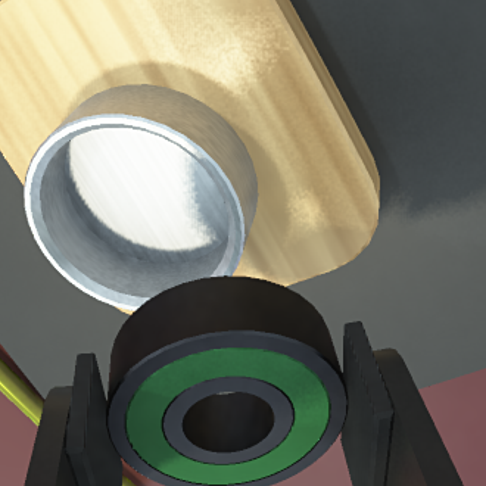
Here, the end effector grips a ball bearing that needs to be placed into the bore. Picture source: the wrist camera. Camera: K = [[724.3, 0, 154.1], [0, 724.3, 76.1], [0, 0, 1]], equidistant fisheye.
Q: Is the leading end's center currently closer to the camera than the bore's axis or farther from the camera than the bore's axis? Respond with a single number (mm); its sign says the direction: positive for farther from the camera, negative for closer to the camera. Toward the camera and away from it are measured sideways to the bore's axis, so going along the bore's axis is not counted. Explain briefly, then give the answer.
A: Leading end at (222, 364), bore at (128, 222)
Gap along the axis ≈ 15.5 mm
Pushed straight in, it lands at (244, 294)
Its miss has a component of 20.0 px farther from the camera
Scale that way ≈ 5.35 px/mm
Offset = 20.0 / 5.35 = 3.7 mm
=> 3.7
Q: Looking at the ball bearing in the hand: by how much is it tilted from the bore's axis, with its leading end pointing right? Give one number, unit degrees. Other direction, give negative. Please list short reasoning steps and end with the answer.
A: Leading end at (222, 364)
10 mm back along its center line: (228, 418)
If it were straight, that would be at (204, 418)
The difference has a component of 21.2 px right
At about 8.19 px/mm, that's 21.2 / 8.19 = 2.6 mm
Its rear end leans asin(2.6 / 10) = 15° that way, so its leading end points left
=> -15
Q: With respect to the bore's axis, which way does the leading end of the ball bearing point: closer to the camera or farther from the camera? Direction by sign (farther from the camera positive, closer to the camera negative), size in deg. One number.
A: 7
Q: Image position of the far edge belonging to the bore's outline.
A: (102, 291)
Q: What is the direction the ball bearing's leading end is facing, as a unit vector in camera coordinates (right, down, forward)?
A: [0.00, -0.33, 0.94]
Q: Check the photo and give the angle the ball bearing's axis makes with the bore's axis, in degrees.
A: 17°
